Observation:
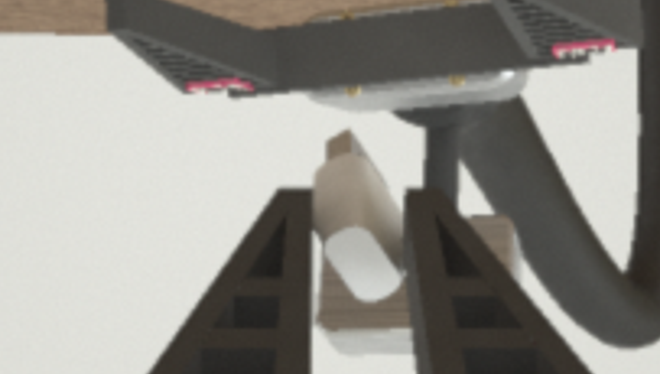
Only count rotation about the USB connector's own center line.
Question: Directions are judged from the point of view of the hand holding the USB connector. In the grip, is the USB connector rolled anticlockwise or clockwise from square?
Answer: Anticlockwise
